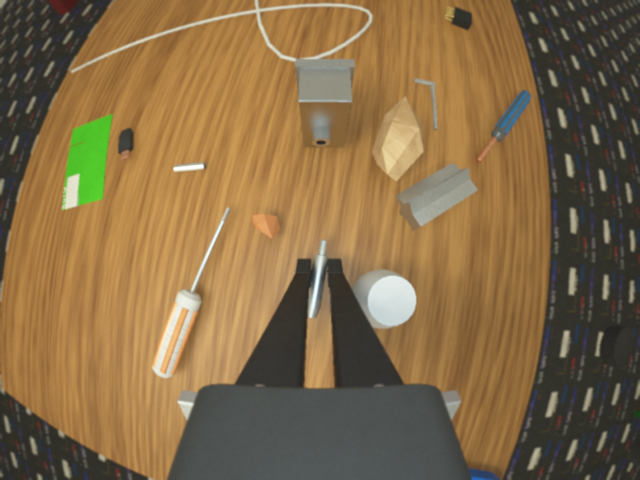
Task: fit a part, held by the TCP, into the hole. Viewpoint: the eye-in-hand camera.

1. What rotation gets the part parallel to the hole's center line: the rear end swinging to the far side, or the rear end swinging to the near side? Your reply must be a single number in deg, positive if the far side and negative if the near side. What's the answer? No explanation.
5.5

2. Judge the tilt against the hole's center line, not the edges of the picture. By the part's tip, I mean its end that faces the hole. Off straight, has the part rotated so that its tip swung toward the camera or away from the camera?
Away from the camera

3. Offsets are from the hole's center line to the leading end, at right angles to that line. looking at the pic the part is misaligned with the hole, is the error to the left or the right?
to the right

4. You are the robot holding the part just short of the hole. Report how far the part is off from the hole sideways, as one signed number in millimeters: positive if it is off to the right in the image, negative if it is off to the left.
+1.7 mm

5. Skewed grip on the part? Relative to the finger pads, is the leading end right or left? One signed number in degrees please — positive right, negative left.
9.2

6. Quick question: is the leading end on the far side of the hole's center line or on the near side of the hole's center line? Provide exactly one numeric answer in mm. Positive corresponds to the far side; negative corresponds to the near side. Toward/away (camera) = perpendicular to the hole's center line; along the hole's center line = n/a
21.6

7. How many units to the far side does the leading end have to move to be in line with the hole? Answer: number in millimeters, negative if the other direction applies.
-21.6

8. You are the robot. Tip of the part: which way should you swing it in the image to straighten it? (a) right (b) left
b

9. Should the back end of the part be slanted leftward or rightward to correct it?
It should be slanted rightward.

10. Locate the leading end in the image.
(324, 240)

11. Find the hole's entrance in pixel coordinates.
(321, 142)

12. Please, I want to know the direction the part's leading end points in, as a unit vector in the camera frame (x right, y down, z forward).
[0.16, -0.96, 0.23]

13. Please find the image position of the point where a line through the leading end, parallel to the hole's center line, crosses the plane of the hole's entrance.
(323, 156)
